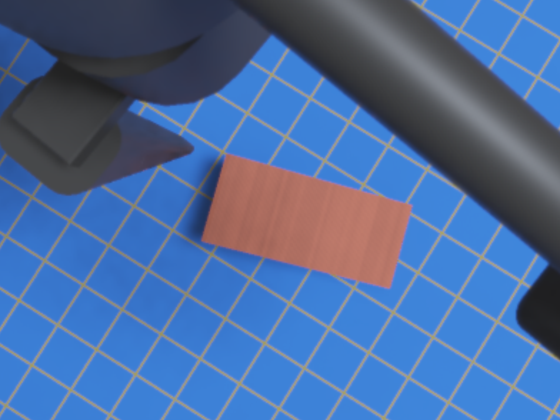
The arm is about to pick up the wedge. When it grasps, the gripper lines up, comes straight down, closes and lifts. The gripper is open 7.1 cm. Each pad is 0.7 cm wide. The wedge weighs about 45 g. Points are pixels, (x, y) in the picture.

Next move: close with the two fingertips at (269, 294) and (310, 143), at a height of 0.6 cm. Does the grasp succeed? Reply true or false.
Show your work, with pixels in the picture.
Way in: clear.
The fingers overlap it by 1.3 cm from their tips.
Width at the pads: 3.9 cm
Once gripped, the pads press on it head-on.
Weight: about 45 g
Center of mass: (288, 216), 0.1 cm horizontally from the middle of where it's gripped
The pads can hold that.
Answer: true
